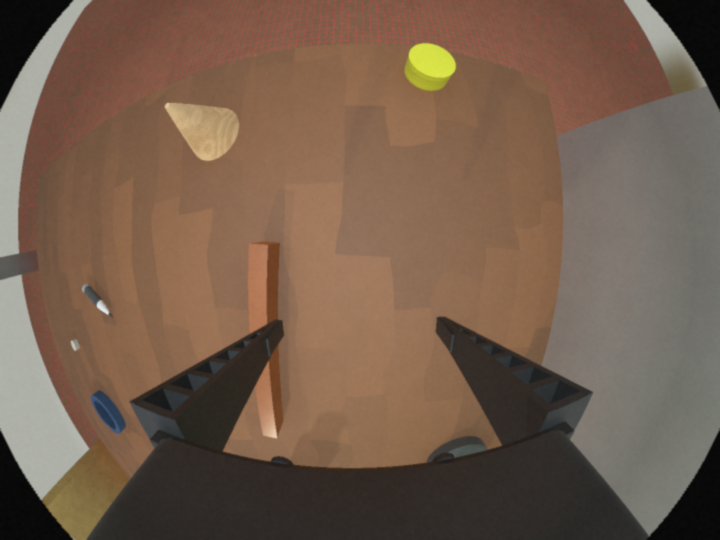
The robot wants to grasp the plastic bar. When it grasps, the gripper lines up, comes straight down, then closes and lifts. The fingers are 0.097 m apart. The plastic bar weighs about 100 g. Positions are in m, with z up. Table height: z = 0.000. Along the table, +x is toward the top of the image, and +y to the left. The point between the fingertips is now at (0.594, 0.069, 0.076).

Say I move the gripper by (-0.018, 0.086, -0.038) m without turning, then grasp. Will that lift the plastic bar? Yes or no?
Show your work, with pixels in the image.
Open fingertips: (209, 323) and (311, 328)
Their height above the table: 0.038 m
Way in: clear.
Between the pads: nothing. They close 0.006 m short of it.
Answer: No
